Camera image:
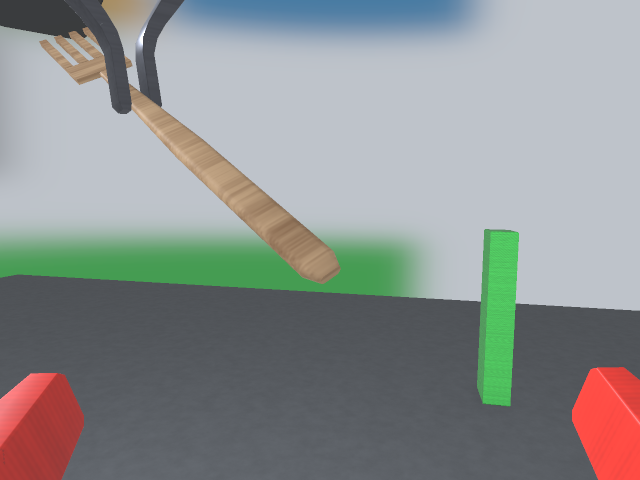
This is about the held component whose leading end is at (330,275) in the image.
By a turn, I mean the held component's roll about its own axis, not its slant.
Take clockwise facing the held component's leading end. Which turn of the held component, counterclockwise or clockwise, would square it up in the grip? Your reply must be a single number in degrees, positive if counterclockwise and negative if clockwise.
-27
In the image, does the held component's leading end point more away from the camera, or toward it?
Toward
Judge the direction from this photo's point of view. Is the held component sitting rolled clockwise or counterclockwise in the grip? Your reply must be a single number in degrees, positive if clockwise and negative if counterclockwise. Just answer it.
-27
